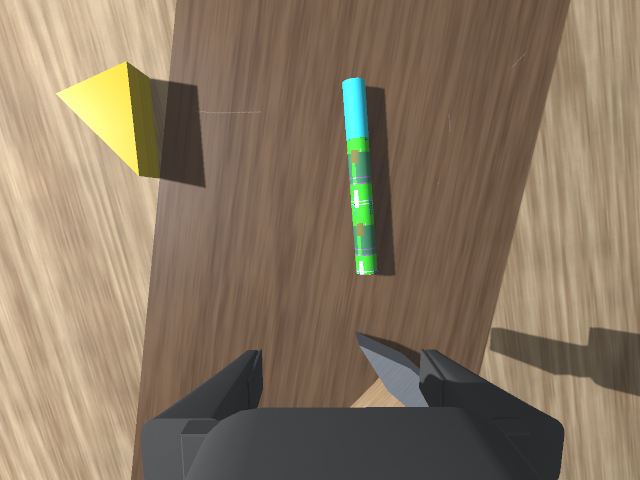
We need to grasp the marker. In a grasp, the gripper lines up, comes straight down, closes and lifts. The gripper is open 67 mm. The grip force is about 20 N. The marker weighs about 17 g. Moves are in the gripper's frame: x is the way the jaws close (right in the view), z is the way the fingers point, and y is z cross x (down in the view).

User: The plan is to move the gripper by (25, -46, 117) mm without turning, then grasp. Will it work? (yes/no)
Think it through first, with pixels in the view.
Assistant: Open fingertips: (320, 231) and (406, 231)
Their height above the table: 4 mm
Way in: clear.
The fingers overlap it by 12 mm from their tips.
Width at the pads: 17 mm
Once gripped, the pads press on it head-on.
Weight: about 17 g
Center of mass: (360, 180), 39 mm horizontally from the middle of where it's gripped
The pads can hold that.
Answer: yes

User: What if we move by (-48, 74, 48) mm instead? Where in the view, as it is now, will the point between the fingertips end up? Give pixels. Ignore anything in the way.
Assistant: (254, 440)

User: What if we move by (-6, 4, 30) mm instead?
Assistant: (326, 345)
